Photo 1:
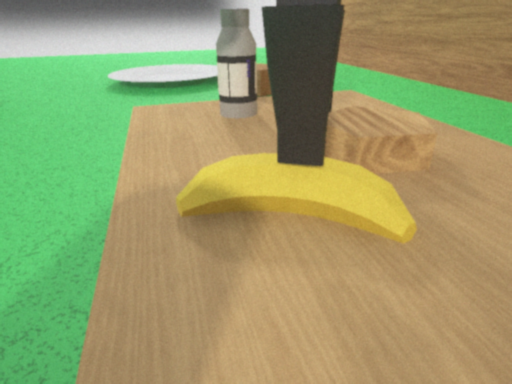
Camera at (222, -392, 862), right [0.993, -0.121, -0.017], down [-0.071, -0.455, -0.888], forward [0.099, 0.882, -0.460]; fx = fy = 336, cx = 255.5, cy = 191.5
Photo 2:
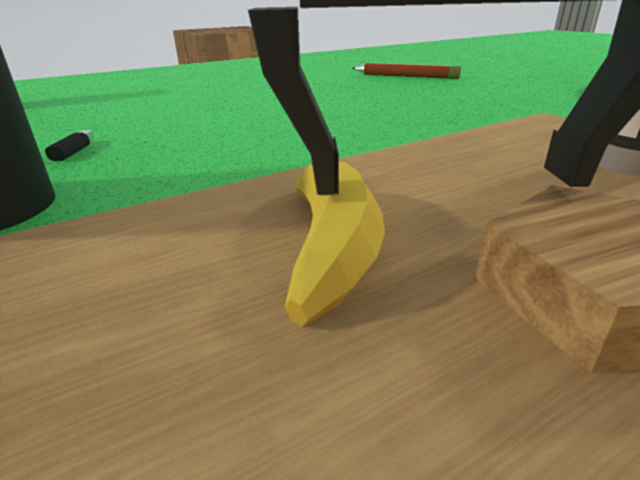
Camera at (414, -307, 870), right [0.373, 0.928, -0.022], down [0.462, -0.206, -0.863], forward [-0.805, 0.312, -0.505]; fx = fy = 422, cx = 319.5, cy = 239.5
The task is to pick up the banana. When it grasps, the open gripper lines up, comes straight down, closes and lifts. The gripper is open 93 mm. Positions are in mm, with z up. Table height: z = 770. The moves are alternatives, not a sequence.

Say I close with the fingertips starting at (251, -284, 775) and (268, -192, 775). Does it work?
Yes

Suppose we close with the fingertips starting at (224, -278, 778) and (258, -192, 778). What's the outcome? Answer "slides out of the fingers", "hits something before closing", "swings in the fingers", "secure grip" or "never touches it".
secure grip
